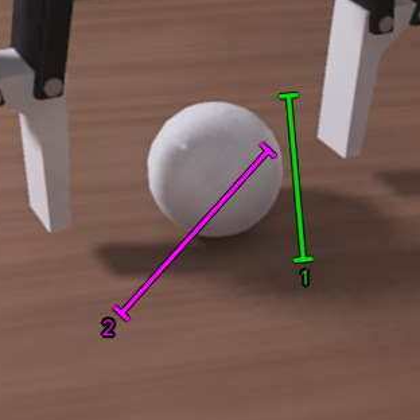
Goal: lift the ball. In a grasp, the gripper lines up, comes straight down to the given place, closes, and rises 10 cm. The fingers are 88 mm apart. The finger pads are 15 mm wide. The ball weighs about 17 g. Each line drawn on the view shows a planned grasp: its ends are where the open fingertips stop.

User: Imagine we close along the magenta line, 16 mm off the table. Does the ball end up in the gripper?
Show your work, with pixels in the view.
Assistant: Open fingertips: [121, 313] and [268, 150]
Way in: clear.
The fingers overlap it by 22 mm from their tips.
Width at the pads: 37 mm
Once gripped, the pads press on it head-on.
Weight: about 17 g
Center of mass: [215, 169], 7 mm horizontally from the middle of where it's gripped
The pads can hold that.
Answer: Yes
